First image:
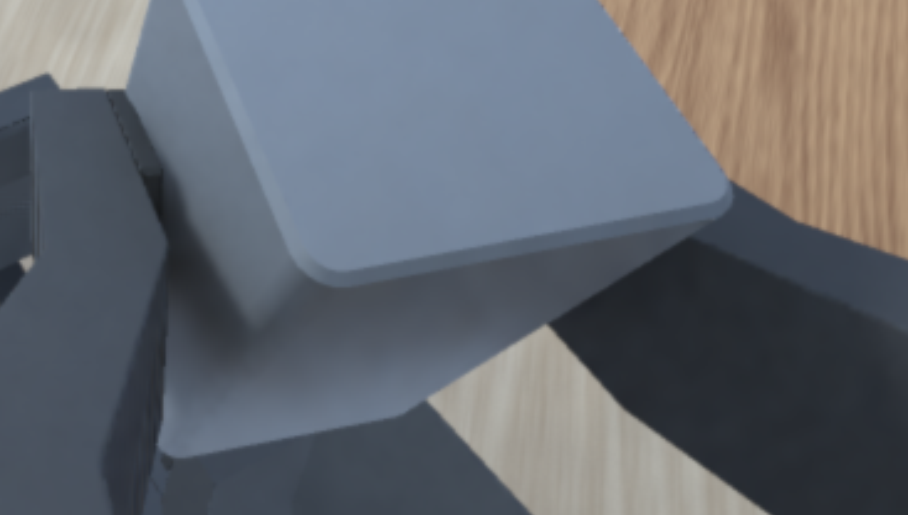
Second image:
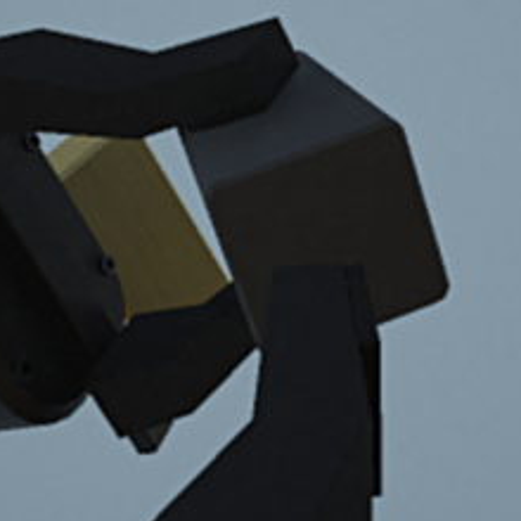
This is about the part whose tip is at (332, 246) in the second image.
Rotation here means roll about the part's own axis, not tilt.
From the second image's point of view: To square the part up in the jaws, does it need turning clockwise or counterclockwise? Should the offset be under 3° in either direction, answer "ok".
counterclockwise
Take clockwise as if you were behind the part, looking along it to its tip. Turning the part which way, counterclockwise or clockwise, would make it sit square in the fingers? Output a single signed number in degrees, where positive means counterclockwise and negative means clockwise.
-8
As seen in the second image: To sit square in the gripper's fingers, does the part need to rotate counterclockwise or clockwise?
counterclockwise
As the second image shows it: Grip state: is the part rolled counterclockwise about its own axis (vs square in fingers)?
no
